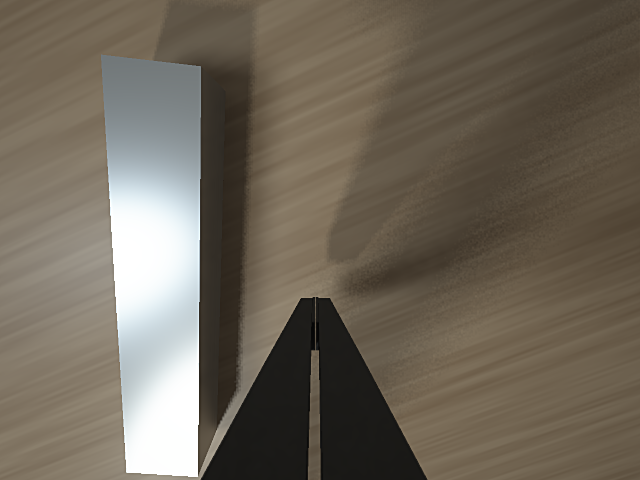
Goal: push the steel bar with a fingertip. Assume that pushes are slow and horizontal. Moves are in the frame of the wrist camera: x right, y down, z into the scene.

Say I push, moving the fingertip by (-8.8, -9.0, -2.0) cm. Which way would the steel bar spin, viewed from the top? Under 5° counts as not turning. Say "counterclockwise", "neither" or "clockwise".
counterclockwise
